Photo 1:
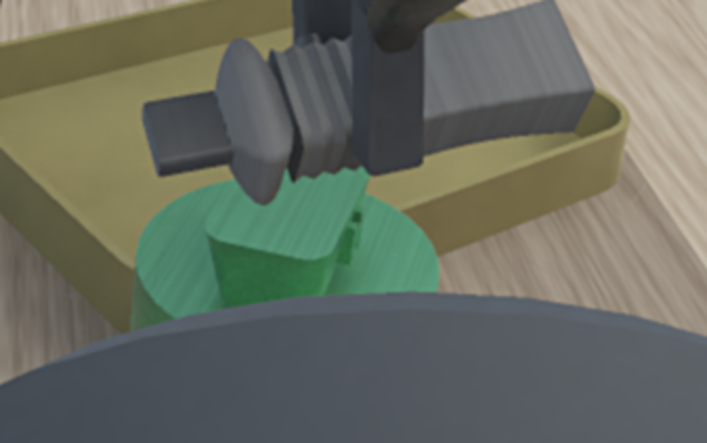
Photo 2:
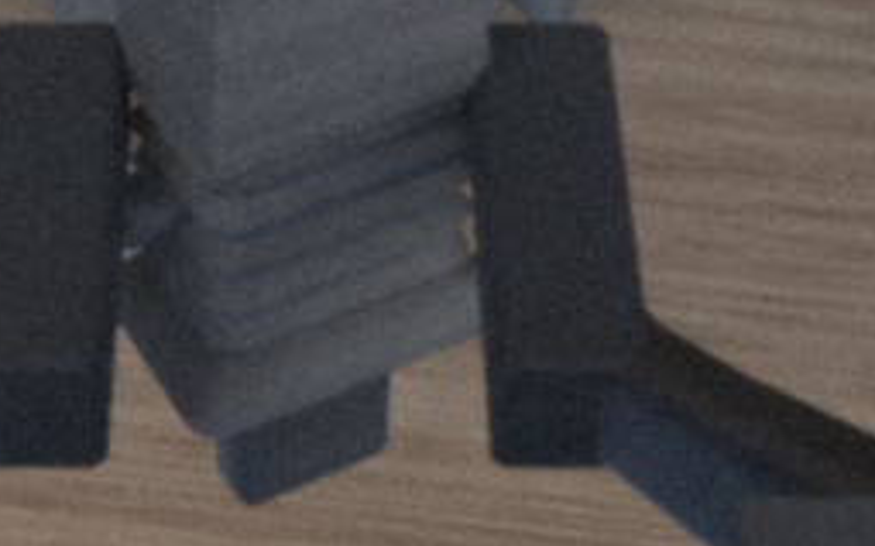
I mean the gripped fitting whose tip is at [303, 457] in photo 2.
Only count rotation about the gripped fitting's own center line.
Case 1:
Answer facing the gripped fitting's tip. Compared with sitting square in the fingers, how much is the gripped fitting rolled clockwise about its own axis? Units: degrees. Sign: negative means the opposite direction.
+28
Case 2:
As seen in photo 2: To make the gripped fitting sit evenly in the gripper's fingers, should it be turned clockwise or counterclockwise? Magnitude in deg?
clockwise, 28 degrees
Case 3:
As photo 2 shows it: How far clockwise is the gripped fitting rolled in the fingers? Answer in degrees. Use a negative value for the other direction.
-28
